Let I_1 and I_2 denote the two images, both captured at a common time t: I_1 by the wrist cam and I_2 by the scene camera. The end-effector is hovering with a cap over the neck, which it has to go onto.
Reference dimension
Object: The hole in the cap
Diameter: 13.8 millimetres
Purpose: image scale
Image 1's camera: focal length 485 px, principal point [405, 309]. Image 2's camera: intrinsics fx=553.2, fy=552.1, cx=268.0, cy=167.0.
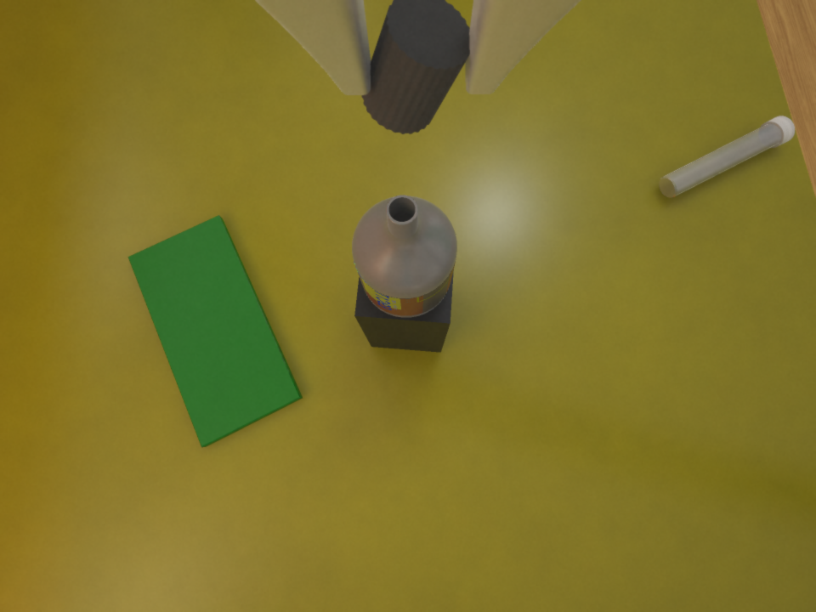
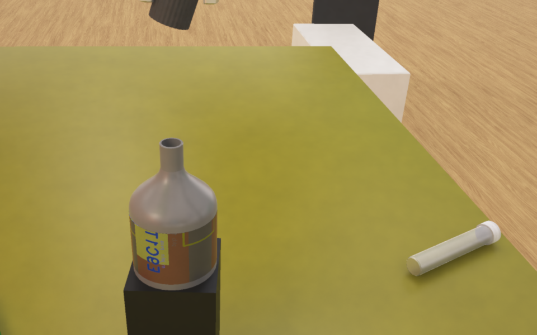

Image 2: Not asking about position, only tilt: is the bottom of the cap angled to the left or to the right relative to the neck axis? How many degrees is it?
left, 19°
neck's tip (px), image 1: [402, 209]
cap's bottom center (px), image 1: [398, 100]
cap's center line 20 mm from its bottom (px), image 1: [426, 38]
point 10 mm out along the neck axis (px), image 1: [401, 196]
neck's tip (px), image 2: [171, 142]
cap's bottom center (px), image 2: [168, 21]
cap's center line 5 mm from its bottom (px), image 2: [172, 10]
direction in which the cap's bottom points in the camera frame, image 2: [-0.37, 0.84, 0.40]
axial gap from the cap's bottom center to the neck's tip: 61.0 mm
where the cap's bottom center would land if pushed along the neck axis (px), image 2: [173, 142]
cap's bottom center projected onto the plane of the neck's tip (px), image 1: [404, 209]
